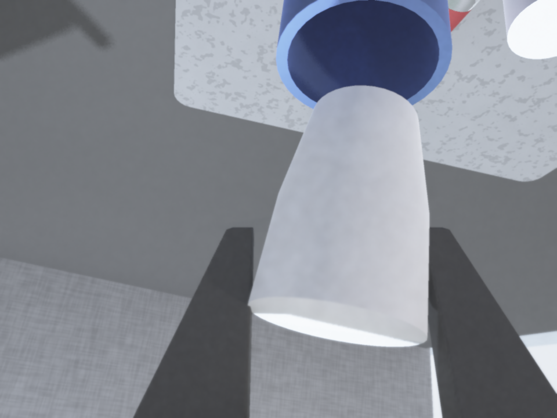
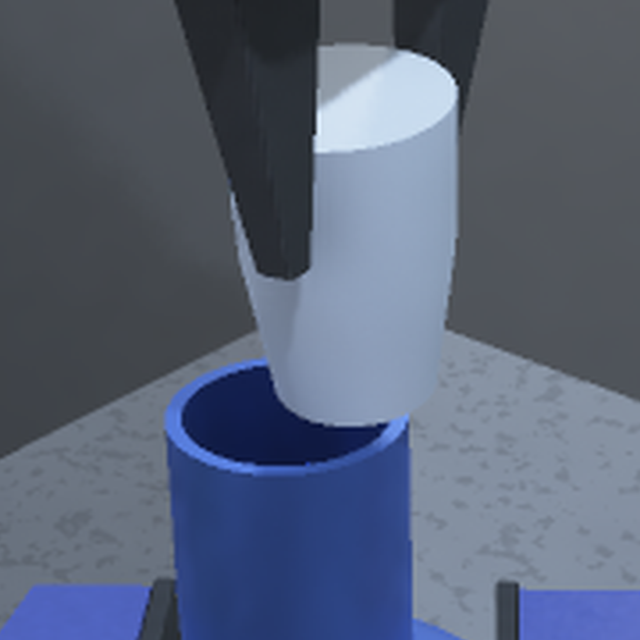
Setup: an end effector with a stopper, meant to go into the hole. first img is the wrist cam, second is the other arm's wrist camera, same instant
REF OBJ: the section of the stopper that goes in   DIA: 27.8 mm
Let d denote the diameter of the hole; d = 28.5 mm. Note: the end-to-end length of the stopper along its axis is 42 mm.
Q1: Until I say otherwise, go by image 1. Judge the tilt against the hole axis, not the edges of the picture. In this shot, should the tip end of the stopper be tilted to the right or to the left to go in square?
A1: It should be tilted to the left.
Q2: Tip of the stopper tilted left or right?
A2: Right
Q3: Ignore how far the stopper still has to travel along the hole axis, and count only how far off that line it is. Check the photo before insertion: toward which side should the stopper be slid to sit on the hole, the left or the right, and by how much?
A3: The left, 1 mm
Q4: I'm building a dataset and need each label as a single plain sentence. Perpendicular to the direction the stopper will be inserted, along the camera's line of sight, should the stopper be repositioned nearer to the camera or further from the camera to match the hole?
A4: It should be repositioned nearer to the camera.
